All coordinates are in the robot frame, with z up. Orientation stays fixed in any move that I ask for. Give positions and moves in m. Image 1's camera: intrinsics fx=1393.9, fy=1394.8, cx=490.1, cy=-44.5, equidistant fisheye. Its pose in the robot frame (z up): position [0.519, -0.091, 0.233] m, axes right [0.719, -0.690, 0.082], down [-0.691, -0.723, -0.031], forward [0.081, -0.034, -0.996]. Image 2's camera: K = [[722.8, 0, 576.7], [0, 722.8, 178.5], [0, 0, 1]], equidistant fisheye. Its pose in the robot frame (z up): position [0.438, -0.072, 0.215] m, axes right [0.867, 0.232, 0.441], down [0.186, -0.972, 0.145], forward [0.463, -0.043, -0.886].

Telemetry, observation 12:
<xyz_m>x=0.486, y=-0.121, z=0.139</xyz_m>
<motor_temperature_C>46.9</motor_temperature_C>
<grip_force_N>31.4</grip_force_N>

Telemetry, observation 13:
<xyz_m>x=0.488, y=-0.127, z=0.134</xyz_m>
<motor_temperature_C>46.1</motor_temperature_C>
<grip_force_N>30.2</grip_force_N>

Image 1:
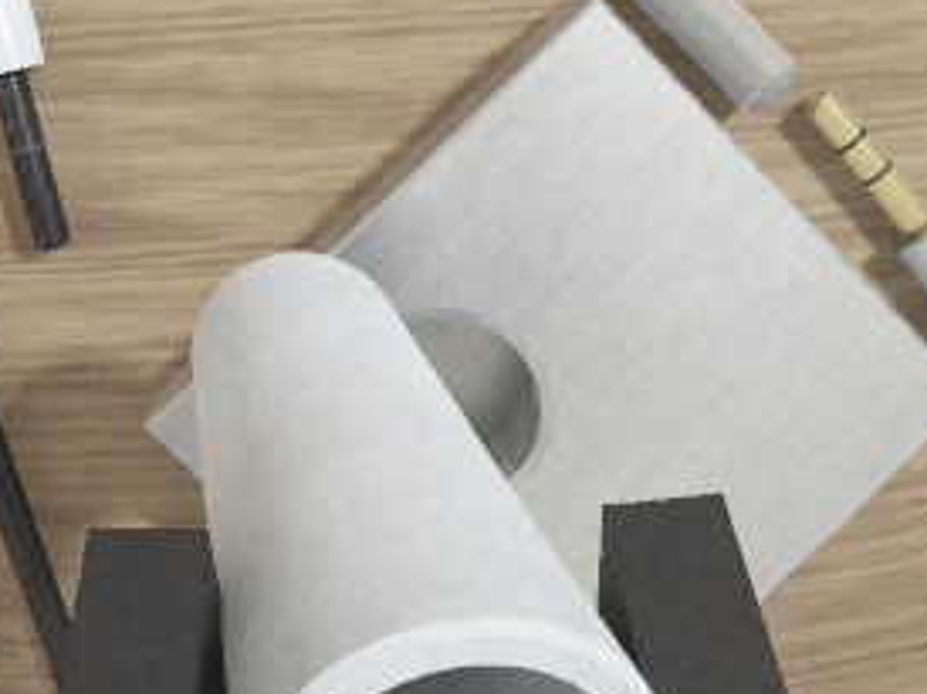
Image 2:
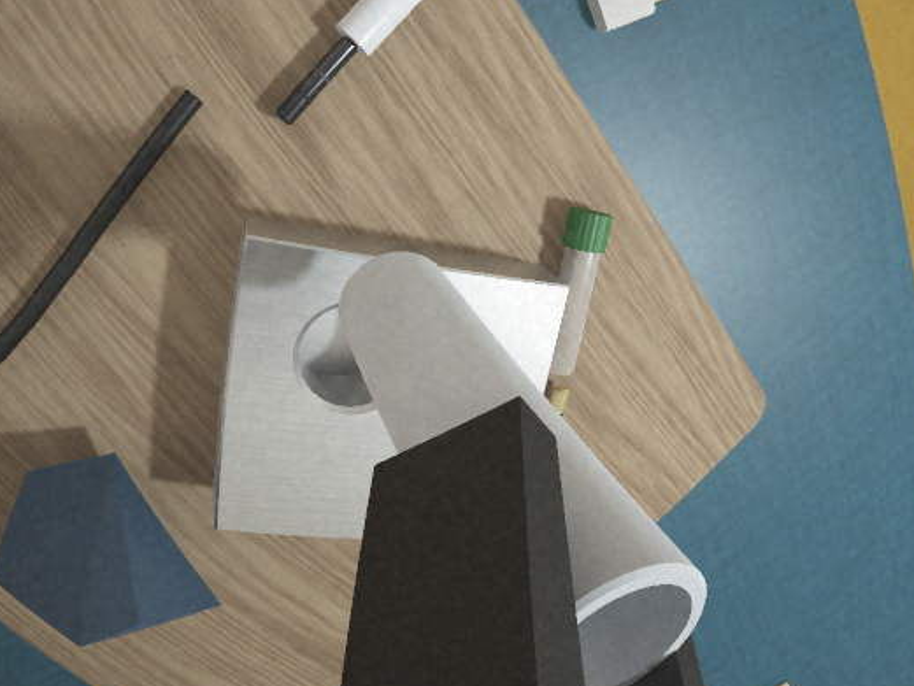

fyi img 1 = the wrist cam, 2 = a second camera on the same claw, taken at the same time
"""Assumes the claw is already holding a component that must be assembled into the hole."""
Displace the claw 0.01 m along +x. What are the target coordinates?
x=0.498, y=-0.127, z=0.134
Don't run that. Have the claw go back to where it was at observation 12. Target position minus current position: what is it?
x=-0.002, y=0.006, z=0.005
